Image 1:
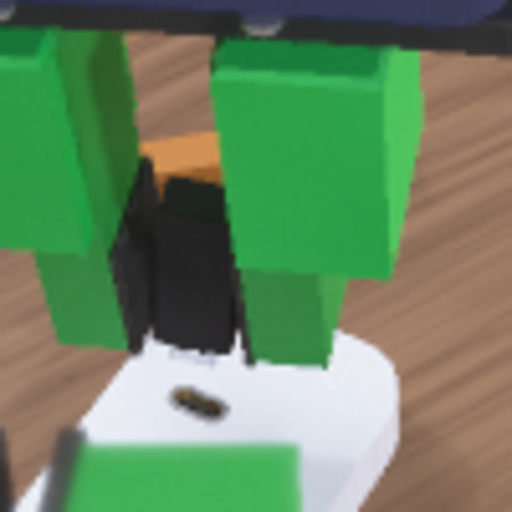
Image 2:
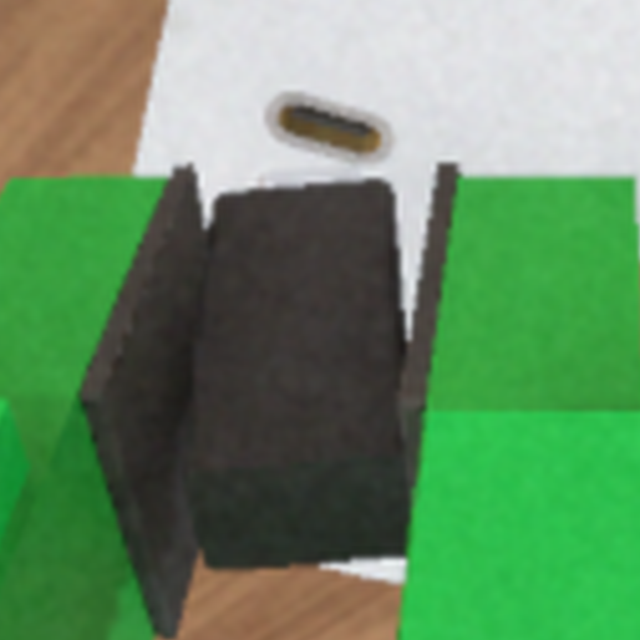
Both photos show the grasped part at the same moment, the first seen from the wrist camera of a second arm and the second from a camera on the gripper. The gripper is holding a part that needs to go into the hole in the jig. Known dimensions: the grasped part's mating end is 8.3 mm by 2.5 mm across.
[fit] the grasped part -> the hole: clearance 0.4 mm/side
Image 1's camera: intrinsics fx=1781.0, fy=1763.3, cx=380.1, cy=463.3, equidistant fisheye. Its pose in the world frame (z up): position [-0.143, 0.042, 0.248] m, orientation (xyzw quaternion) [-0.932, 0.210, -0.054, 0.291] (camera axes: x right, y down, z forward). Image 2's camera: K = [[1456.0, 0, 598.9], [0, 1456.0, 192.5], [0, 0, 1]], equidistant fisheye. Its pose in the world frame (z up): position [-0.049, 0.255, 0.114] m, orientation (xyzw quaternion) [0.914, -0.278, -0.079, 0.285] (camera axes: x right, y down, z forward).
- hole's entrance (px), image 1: (198, 403)
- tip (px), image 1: (193, 358)
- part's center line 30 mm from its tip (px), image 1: (202, 232)
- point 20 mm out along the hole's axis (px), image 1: (184, 328)
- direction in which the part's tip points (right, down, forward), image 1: [-0.13, 0.58, 0.81]
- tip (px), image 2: (309, 180)
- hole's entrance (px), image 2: (329, 128)
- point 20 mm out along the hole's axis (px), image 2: (291, 275)
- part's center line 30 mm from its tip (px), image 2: (304, 437)
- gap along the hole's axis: 10 mm
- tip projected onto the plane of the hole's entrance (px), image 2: (327, 111)
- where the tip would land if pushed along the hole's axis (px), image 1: (200, 395)
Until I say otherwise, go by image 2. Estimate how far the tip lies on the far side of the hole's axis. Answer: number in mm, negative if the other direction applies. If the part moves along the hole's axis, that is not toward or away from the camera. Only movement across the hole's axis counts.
-2
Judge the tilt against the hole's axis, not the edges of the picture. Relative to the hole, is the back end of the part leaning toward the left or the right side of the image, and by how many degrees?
Toward the right side, 6.9 degrees
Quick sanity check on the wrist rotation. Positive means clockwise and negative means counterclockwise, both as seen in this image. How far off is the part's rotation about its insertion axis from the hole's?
-19.7°
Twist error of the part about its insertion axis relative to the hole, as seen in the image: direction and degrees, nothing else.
counterclockwise 19.7°
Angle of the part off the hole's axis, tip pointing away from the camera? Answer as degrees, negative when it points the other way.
5.0
